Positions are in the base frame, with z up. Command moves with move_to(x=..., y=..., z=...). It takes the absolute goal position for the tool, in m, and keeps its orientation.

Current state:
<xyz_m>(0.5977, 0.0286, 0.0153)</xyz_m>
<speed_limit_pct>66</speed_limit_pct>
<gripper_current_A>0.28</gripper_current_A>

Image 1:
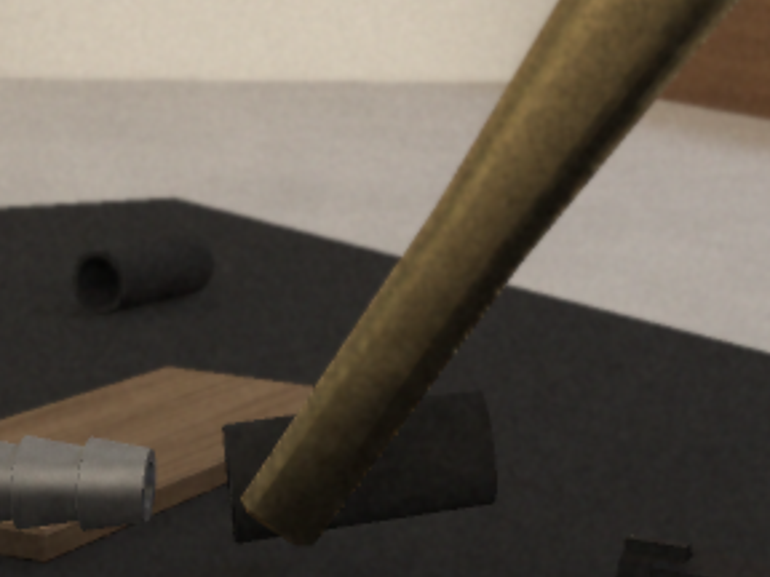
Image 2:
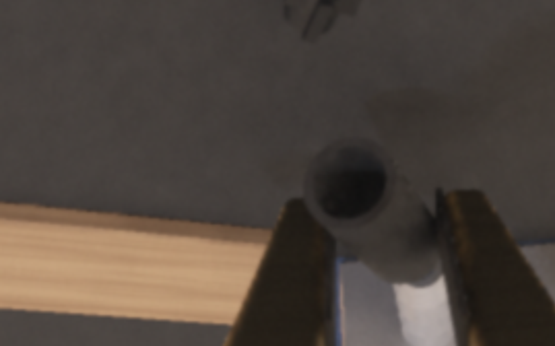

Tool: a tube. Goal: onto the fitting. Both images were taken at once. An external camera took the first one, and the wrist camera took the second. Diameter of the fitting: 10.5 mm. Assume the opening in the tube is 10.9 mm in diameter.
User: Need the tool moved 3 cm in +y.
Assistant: move_to(x=0.5977, y=0.0586, z=0.0153)
